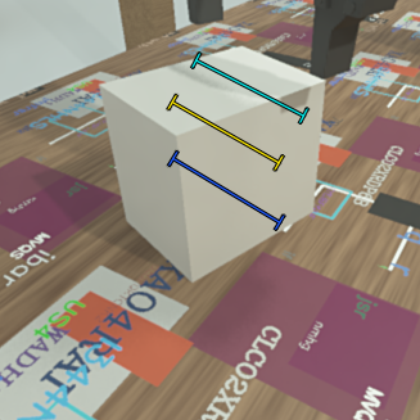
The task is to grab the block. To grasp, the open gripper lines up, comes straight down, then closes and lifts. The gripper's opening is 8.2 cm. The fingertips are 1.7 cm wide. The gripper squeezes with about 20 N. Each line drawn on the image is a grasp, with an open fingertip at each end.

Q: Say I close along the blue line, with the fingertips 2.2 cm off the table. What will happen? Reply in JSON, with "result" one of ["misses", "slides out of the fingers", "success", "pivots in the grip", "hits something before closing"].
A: {"result": "success"}
